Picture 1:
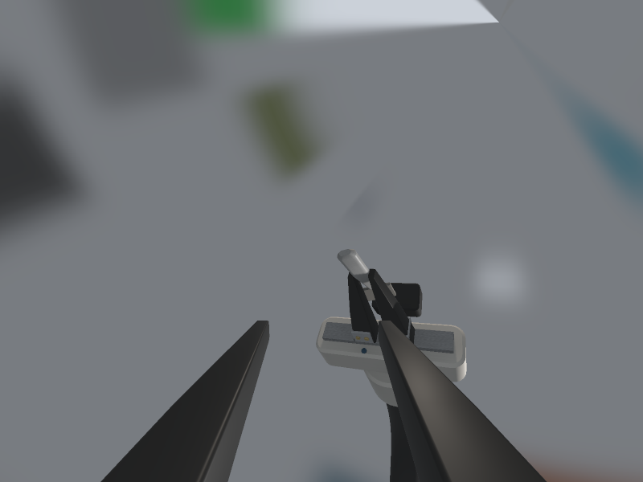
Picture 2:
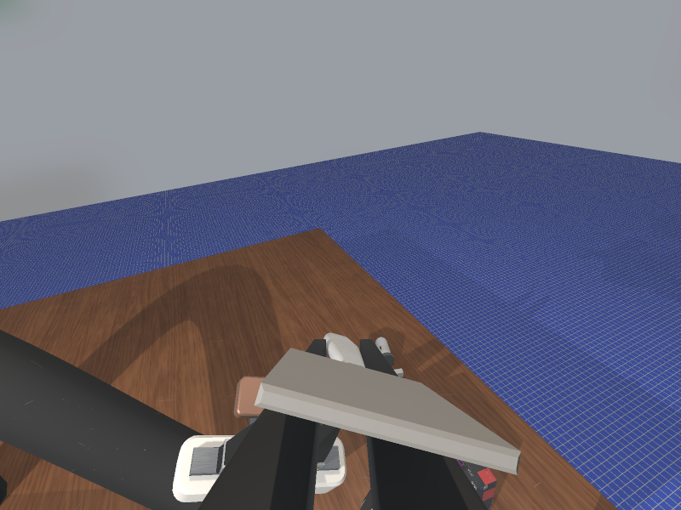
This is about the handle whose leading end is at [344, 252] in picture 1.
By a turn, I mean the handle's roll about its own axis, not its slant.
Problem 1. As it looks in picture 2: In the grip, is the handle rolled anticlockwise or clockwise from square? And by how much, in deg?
15° clockwise
